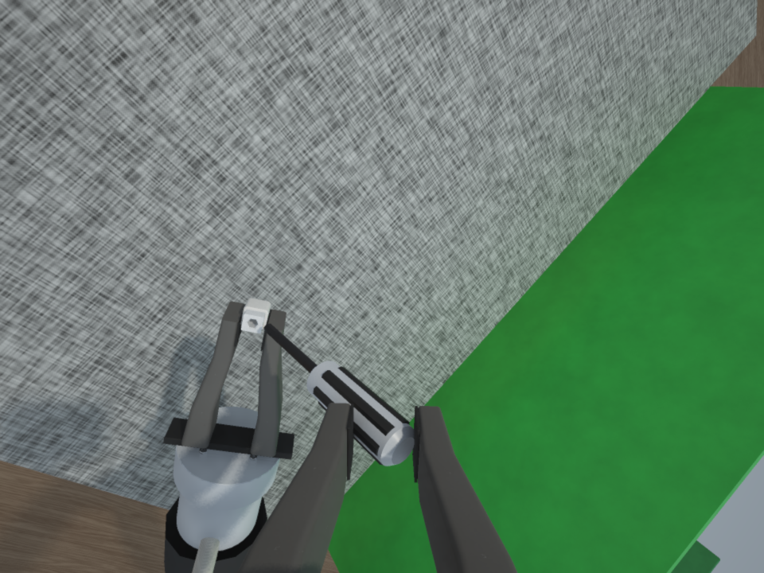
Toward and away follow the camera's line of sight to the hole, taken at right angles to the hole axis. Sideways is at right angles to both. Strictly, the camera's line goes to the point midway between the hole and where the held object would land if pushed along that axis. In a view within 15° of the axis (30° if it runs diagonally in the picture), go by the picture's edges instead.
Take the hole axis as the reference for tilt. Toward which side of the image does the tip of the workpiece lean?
Left
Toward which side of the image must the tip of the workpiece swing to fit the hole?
Right
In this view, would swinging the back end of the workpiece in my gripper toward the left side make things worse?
No
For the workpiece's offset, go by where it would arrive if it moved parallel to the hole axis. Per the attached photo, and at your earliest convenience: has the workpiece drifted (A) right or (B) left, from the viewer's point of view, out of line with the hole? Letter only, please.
A
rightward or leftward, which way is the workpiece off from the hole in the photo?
rightward
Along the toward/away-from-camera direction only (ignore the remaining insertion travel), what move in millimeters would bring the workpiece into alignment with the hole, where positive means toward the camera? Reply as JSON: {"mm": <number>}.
{"mm": -4.2}
